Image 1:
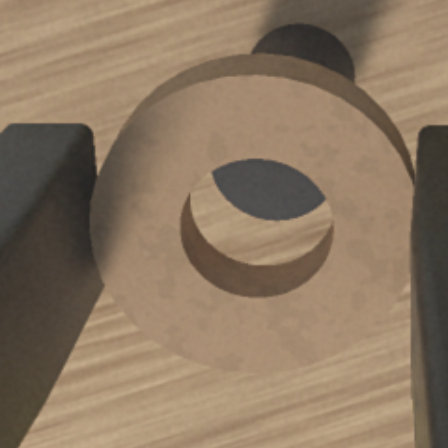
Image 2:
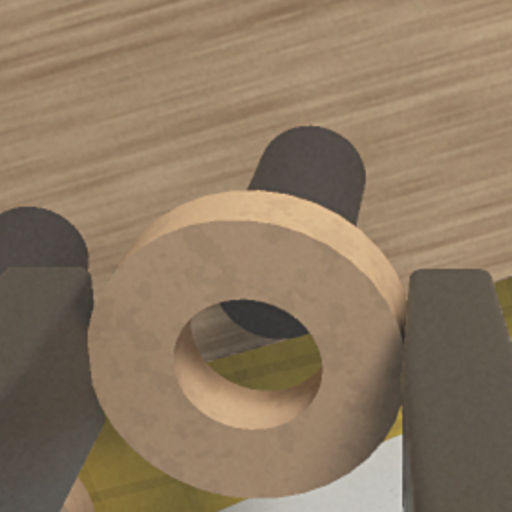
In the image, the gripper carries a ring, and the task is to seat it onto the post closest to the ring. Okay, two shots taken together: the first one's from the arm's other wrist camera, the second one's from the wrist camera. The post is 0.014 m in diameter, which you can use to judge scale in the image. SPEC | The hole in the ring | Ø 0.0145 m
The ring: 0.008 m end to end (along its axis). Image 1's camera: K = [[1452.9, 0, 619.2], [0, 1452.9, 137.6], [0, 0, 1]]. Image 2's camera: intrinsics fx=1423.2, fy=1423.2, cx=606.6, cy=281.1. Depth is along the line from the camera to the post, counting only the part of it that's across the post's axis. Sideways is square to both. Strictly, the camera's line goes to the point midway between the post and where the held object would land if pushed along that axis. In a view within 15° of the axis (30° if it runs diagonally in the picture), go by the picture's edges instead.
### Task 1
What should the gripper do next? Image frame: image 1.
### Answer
It's lined up and straight, so slide it straight on.
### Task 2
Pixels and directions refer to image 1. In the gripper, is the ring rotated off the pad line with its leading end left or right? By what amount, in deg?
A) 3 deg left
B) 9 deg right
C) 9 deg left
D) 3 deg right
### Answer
A
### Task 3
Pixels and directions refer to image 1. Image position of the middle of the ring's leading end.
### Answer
(263, 199)
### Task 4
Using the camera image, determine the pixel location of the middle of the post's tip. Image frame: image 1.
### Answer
(275, 161)
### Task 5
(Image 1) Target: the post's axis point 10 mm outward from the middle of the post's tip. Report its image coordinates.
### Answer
(265, 193)
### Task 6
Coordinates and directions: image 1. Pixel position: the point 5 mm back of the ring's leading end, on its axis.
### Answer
(259, 218)
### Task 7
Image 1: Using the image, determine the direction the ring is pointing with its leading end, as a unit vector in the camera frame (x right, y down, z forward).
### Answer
[-0.15, -0.32, 0.94]
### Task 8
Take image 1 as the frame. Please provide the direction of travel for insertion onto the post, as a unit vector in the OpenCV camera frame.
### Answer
[-0.12, -0.32, 0.94]
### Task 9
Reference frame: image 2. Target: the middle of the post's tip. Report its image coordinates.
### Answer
(277, 283)
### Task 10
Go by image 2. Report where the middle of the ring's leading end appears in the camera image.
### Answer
(262, 329)
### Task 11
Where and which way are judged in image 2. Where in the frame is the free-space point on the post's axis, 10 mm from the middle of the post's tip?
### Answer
(264, 323)
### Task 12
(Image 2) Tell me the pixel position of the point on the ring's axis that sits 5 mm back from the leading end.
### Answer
(253, 351)
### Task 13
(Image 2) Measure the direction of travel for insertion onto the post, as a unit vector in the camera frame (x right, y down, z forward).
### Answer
[-0.07, -0.42, 0.91]
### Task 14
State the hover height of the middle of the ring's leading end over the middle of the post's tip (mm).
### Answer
11.6 mm
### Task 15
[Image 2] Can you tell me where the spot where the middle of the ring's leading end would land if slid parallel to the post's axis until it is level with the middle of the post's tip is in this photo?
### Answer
(277, 282)
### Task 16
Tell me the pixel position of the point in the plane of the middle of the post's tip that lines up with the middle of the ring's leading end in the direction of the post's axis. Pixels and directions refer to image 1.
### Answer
(275, 161)
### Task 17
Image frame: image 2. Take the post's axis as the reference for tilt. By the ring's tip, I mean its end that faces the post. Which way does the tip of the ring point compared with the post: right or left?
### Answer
Right
